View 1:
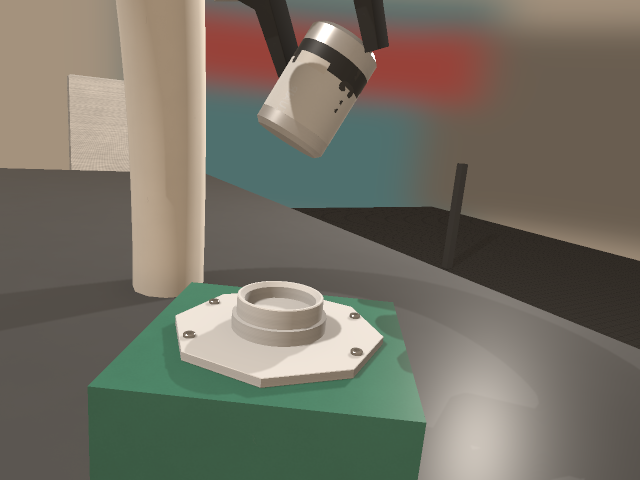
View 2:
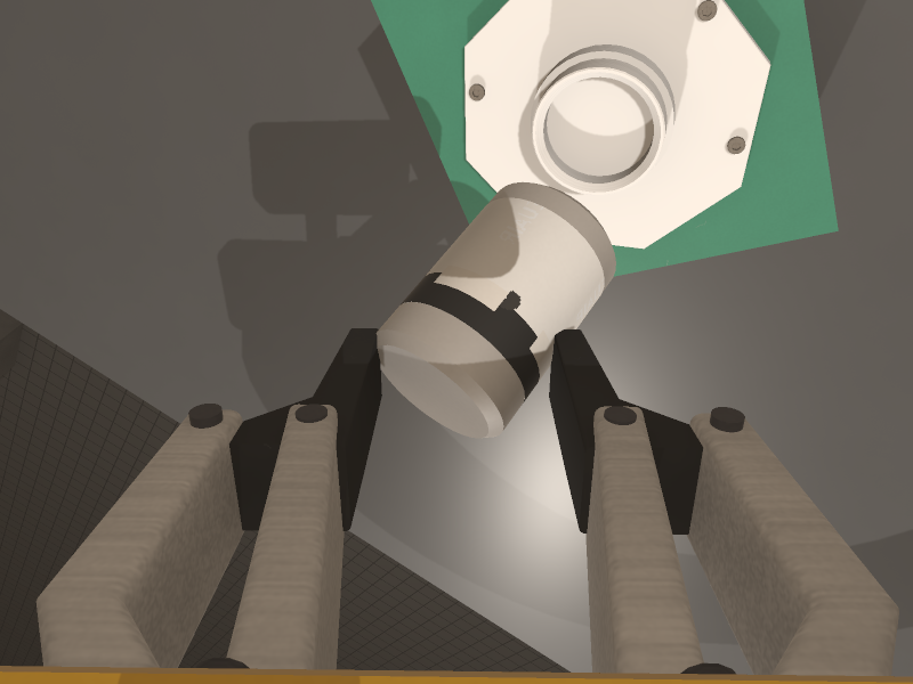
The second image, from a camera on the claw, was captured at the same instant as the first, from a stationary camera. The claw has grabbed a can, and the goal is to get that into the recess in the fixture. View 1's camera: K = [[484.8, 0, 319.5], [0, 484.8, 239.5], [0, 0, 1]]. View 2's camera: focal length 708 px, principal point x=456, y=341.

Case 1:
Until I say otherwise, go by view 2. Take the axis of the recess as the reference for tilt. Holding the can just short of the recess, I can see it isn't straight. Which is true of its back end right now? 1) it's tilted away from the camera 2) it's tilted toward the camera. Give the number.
1
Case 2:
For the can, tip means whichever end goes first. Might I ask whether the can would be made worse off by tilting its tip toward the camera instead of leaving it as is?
Yes
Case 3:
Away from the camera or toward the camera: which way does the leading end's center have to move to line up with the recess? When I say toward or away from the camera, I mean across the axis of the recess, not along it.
away
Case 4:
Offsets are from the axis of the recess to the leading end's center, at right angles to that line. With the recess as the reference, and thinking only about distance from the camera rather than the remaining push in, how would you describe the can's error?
Closer to the camera than the target
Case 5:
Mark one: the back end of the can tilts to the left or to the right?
left
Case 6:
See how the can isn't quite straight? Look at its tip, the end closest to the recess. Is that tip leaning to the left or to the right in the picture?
Right
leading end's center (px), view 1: x=286, y=140
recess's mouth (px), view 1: x=281, y=294
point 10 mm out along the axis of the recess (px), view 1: x=282, y=273
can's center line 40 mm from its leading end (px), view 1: x=339, y=55
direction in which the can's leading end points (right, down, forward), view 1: [-0.53, 0.85, 0.06]
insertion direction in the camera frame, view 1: [-0.09, 0.97, 0.23]
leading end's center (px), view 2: x=556, y=233
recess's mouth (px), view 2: x=596, y=135
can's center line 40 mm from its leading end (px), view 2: x=448, y=370
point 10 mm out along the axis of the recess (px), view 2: x=591, y=148
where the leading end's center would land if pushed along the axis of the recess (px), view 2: x=597, y=119
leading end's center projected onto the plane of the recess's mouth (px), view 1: x=275, y=297
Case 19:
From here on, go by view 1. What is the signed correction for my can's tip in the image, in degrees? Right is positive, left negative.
28°
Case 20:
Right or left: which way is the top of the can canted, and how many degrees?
Right, 28 degrees
